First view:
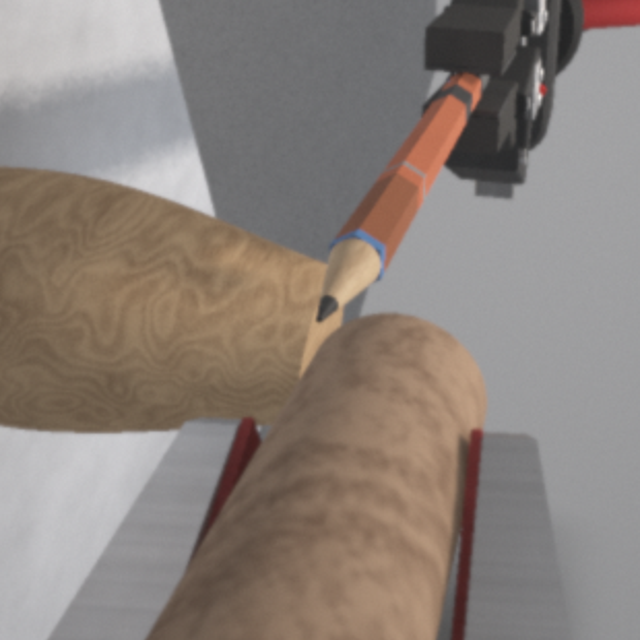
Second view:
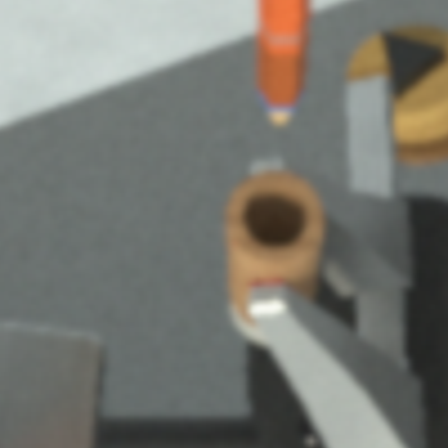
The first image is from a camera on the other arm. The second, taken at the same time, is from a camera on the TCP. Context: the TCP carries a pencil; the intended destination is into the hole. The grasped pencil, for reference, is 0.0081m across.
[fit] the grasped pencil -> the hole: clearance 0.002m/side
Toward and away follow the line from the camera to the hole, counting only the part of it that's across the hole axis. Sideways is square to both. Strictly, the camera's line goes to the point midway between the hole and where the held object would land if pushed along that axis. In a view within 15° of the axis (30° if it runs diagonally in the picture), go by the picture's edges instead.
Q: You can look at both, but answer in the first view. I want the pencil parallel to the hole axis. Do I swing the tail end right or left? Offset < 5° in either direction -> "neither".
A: neither

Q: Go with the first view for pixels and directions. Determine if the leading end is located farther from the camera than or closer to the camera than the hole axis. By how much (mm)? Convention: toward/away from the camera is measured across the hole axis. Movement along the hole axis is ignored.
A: Farther, 6 mm

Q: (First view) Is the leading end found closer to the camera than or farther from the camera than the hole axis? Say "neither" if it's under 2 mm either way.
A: Farther

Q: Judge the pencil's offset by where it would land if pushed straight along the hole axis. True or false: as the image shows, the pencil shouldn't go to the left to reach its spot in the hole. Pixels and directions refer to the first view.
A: True
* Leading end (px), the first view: (319, 319)
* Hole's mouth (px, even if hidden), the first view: (397, 393)
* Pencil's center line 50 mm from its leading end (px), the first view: (415, 167)
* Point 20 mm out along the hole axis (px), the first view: (437, 293)
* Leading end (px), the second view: (279, 125)
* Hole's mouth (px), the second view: (275, 216)
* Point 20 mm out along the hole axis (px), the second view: (276, 177)
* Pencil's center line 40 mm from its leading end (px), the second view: (283, 23)
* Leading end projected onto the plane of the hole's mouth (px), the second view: (278, 152)
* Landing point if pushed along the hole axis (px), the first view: (276, 387)

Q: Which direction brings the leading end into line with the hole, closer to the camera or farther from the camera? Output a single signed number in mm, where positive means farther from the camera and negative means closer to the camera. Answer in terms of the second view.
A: -12

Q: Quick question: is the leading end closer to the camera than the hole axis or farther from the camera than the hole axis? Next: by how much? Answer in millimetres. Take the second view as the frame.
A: Farther, 12 mm
